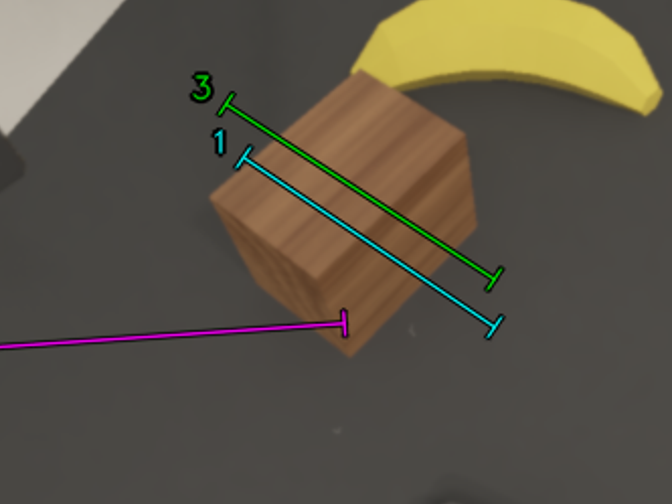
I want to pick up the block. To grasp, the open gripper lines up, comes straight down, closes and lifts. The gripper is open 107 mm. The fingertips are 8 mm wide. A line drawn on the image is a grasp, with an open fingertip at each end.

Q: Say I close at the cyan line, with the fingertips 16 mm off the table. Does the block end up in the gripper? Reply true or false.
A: true
